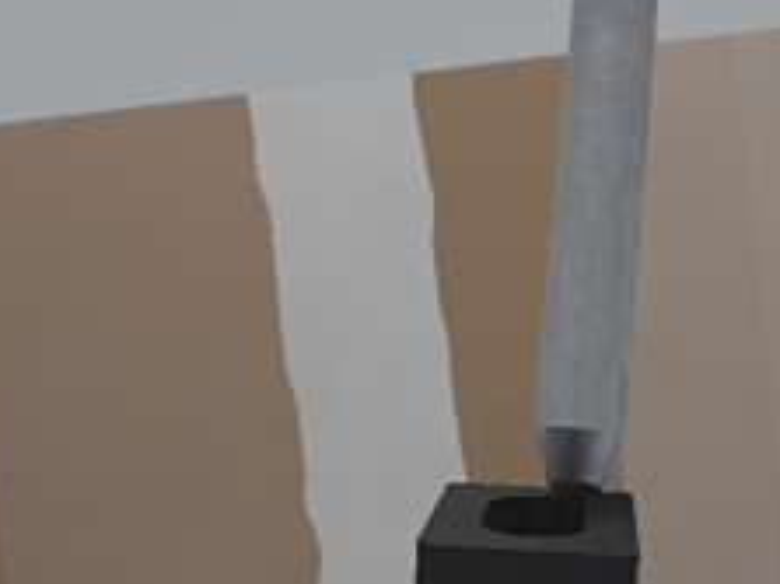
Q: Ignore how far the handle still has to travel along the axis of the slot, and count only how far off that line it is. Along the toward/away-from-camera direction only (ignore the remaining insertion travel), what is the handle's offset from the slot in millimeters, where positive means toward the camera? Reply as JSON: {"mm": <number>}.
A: {"mm": -5}
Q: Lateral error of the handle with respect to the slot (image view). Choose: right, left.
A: Right
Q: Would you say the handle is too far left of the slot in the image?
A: No
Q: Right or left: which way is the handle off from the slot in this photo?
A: It's off to the right.
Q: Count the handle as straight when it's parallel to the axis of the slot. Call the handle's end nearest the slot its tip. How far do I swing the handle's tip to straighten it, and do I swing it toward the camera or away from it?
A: 19°, away from the camera
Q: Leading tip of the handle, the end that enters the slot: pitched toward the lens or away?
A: Toward the lens
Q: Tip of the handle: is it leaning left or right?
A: Left.
